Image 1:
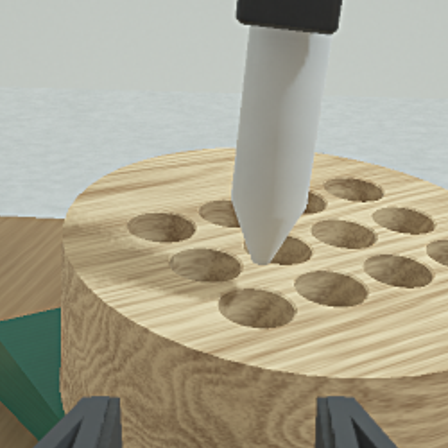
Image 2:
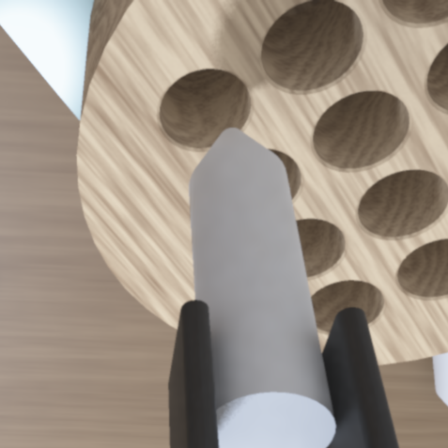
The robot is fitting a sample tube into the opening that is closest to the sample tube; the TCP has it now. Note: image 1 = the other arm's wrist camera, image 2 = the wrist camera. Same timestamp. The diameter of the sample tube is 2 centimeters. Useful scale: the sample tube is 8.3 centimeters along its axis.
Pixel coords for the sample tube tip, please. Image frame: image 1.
[260, 260]

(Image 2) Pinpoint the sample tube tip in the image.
[231, 137]

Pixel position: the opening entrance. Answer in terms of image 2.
[204, 111]

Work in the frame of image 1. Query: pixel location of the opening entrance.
[256, 306]

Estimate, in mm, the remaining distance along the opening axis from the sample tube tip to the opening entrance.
11.2 mm

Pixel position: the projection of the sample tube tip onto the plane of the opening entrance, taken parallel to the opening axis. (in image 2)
[227, 110]

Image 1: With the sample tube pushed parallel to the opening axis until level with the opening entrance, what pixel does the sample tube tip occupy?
[256, 296]

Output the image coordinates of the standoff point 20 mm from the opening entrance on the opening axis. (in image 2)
[209, 160]

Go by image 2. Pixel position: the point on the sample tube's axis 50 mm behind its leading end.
[250, 288]

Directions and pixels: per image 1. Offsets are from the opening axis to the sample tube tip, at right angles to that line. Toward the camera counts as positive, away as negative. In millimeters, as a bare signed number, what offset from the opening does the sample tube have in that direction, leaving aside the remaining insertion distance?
-5.3

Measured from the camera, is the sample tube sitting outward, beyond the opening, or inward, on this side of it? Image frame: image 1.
Outward

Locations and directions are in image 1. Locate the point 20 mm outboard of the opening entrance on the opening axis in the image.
[265, 241]

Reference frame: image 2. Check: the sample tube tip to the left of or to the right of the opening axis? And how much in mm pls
Right, 5.2 mm
